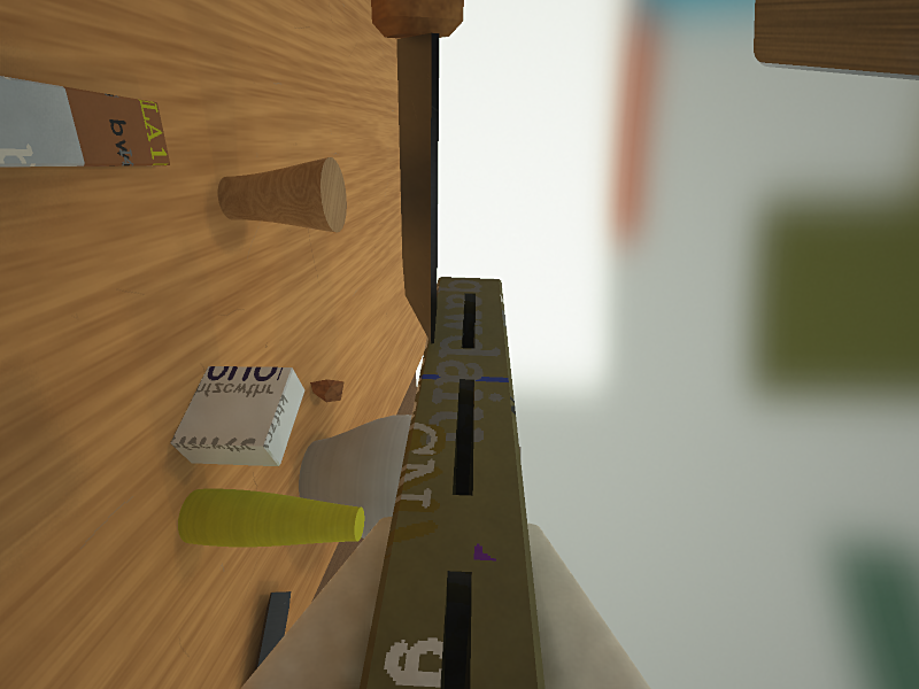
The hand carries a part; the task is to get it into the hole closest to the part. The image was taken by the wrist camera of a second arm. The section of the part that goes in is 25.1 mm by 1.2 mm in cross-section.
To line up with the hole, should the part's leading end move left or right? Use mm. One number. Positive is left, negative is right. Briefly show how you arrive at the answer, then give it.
Leading end at (418, 317), hole at (469, 317)
Gap along the axis ≈ 0.1 mm
Pushed straight in, it lands at (418, 317)
Its miss has a component of 51.0 px left
Scale that way ≈ 4.77 px/mm
Offset = 51.0 / 4.77 = 10.7 mm
=> -10.7
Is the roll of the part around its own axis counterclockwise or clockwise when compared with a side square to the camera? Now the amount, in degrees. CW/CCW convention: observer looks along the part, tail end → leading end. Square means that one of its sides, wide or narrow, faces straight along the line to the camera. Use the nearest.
Counterclockwise, 13 degrees
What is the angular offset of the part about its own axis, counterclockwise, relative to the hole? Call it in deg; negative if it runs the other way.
19
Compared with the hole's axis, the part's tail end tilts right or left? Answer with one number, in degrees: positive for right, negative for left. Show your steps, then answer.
Leading end at (418, 317)
50 mm back along its center line: (415, 37)
If it were straight, that would be at (415, 37)
The difference has a component of 0.0 px right
At about 6.21 px/mm, that's 0.0 / 6.21 = 0.0 mm
Its tail end leans asin(0.0 / 50) = 0° that way
=> 0
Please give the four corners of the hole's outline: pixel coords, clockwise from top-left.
(464, 293), (475, 293), (474, 348), (461, 348)
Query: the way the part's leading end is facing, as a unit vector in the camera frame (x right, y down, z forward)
[-0.03, 0.88, 0.48]
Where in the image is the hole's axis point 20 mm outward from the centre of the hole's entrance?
(473, 223)
